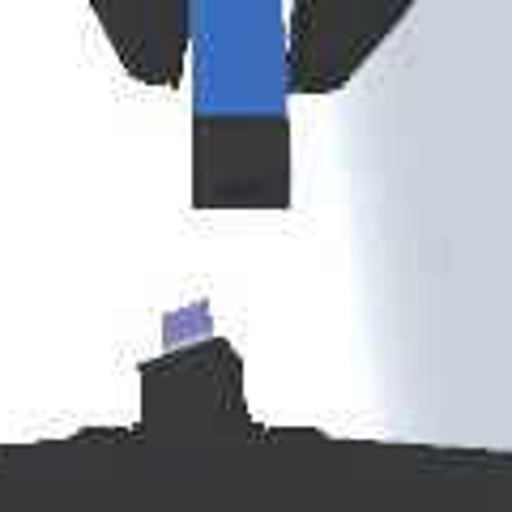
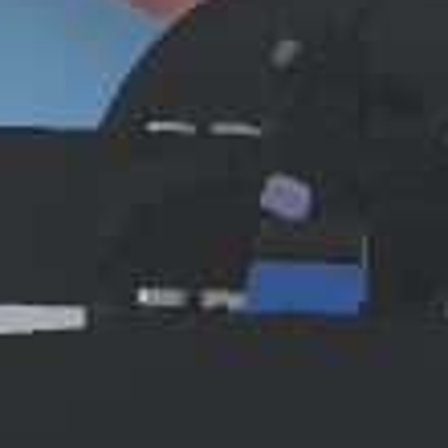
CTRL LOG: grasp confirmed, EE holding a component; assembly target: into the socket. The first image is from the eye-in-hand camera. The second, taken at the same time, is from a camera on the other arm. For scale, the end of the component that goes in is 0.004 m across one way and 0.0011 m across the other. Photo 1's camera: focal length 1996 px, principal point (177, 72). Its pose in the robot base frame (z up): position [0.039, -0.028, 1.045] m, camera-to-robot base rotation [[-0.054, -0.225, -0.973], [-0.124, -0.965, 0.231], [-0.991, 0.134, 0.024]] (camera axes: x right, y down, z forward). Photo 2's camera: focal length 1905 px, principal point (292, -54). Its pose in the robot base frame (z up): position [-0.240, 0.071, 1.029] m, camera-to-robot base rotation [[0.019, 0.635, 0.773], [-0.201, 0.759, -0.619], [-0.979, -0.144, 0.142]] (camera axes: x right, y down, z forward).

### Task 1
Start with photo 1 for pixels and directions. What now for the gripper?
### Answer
Tilt the component's tail end 3.2 degrees left, pivoting on its leading end. Twist it 24.6 degrees clockwise, as seen from its tail end. Shift the component 4.1 mm right and 4.7 mm farther from the camera. Then push it straight in.
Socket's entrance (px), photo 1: (241, 190)
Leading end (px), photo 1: (187, 309)
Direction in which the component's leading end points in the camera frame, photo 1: [-0.05, -0.70, 0.71]
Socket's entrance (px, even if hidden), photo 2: (315, 247)
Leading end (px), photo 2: (282, 209)
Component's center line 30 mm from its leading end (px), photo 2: (331, 76)
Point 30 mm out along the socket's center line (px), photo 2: (345, 89)
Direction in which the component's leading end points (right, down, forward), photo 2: [-0.16, 0.31, -0.94]
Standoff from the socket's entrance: 15.2 mm
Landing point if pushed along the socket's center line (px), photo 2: (261, 300)
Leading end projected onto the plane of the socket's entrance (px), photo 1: (187, 150)
